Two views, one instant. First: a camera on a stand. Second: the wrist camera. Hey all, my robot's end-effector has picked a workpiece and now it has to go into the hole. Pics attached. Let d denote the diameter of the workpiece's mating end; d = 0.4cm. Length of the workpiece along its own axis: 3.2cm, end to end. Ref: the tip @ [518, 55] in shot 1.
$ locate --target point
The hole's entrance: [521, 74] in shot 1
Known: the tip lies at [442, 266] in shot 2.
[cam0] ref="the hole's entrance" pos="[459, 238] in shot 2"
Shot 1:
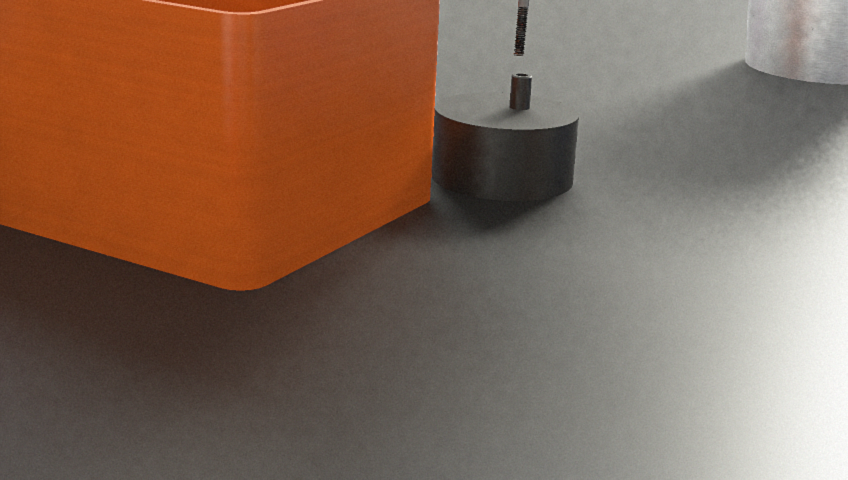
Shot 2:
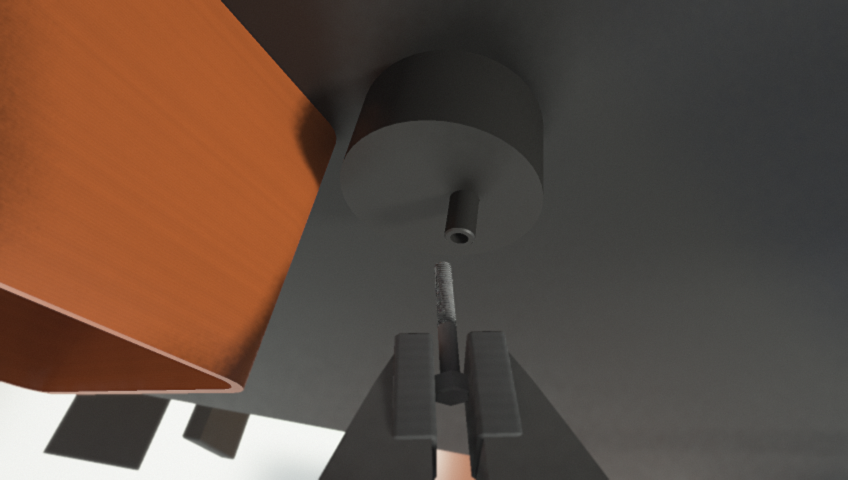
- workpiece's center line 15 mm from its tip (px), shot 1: [522, 13]
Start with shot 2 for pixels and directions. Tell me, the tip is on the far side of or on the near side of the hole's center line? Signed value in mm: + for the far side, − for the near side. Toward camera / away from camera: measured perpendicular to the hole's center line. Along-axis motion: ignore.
+1.6
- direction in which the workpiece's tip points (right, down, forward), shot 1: [-0.08, 0.99, 0.09]
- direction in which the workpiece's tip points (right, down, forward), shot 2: [-0.02, -0.69, 0.72]
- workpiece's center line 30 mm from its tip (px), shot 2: [451, 386]
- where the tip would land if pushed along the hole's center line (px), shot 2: [446, 240]
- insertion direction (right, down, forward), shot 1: [-0.05, 0.94, 0.35]
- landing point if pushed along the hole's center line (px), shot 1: [517, 76]
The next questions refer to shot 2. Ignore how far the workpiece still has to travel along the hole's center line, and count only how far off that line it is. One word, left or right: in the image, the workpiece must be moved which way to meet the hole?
right
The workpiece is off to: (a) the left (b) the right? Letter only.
a
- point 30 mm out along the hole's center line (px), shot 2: [443, 359]
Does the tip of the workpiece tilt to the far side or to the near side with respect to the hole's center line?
far side
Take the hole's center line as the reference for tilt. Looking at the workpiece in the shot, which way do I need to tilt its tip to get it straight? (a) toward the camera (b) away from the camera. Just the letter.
a
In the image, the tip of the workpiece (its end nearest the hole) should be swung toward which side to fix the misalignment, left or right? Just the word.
right
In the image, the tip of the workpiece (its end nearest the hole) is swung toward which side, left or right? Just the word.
left
